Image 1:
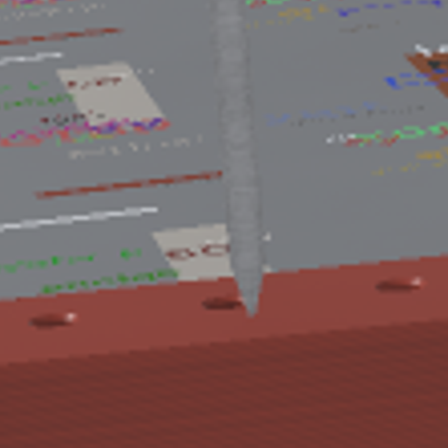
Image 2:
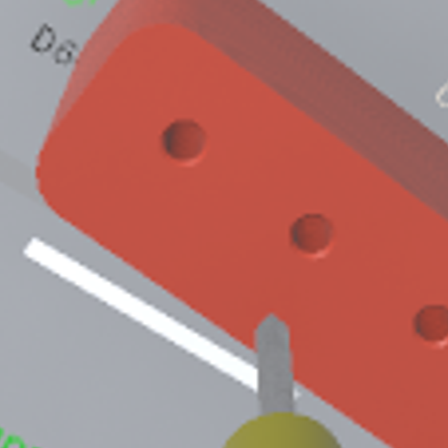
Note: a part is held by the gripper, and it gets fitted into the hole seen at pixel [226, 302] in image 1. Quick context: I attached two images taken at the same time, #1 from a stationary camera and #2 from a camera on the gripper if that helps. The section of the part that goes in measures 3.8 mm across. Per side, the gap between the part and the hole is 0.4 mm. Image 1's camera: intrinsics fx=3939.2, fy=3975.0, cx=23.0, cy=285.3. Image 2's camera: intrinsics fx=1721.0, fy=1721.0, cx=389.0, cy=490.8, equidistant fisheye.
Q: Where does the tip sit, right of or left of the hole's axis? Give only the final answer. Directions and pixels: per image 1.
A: Right
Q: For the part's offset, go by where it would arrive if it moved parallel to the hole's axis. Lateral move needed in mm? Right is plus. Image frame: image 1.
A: -2 mm
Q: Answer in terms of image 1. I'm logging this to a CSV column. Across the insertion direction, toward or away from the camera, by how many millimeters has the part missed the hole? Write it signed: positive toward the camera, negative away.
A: 10
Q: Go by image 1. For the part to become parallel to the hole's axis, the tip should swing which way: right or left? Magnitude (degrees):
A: 0°
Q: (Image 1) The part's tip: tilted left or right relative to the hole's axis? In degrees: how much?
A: 0°
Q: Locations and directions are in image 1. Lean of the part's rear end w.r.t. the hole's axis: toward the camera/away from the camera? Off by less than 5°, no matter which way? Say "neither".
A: neither
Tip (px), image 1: [252, 315]
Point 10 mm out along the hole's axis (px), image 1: [218, 209]
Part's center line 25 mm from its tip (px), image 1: [232, 75]
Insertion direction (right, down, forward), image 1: [0.10, 0.97, 0.24]
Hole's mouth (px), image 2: [312, 236]
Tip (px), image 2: [270, 316]
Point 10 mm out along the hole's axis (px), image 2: [316, 265]
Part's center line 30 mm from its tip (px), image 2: [278, 424]
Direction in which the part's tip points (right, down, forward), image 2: [-0.09, -0.45, 0.89]
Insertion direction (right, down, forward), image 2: [-0.08, -0.45, 0.89]
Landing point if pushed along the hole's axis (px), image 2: [270, 312]
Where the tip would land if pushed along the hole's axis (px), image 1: [252, 325]
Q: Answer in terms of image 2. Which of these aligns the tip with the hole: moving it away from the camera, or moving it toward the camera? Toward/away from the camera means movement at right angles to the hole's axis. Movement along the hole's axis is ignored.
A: Toward
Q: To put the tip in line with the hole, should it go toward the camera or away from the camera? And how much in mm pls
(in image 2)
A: Toward, 9 mm
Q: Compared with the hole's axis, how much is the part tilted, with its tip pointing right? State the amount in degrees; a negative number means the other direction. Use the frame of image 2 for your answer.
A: 0
